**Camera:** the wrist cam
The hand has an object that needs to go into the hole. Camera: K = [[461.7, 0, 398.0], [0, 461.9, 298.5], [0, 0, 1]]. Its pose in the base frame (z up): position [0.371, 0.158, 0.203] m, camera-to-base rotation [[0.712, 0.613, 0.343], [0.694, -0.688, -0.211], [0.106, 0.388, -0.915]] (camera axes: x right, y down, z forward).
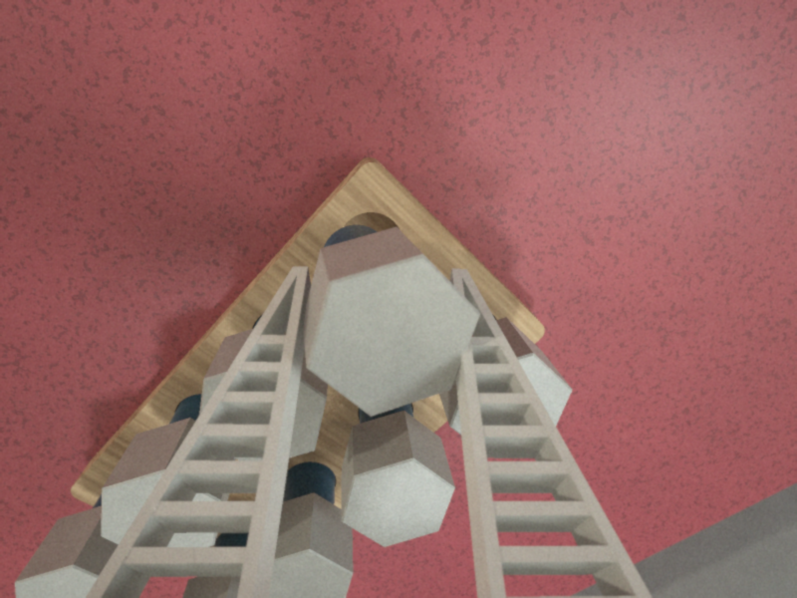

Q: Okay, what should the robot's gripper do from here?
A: Tilt the object's rear end 7° left, pivoting on its tip. Shift the object 5.5 mm right. Then slide it straight in.
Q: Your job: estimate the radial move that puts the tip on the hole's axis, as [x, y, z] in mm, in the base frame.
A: [3.7, 4.0, 0.0]
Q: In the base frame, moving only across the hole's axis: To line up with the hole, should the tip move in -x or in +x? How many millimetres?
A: +x, 3.7 mm
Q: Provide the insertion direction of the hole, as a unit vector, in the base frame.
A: [0.00, 0.00, -1.00]
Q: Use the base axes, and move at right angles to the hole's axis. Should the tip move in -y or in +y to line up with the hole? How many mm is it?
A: +y, 4.0 mm
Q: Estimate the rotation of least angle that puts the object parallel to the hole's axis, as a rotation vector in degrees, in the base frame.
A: [5, -4, 0]
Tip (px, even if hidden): (354, 256)
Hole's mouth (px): (370, 244)
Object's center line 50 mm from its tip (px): (388, 324)
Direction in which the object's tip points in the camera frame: [-0.22, -0.37, 0.90]
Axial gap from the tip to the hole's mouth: 10.8 mm
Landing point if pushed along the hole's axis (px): (354, 246)
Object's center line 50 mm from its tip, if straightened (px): (359, 330)
